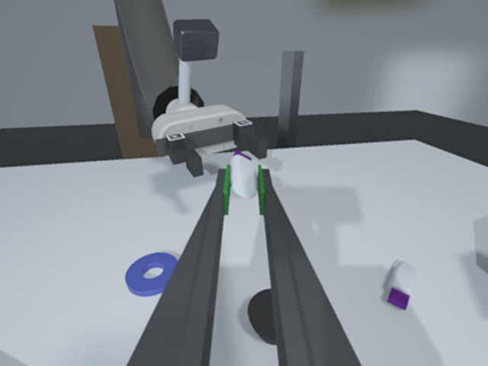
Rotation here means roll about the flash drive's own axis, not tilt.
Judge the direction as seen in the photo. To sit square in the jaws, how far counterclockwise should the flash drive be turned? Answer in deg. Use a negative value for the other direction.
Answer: 30

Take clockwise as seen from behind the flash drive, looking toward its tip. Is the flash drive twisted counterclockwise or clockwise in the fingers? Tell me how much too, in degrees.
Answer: clockwise, 30°

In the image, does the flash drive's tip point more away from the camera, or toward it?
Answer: away

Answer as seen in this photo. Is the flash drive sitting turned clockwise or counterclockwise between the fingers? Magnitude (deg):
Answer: clockwise, 30°

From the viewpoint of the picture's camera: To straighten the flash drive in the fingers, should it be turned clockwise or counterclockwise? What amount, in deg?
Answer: counterclockwise, 30°
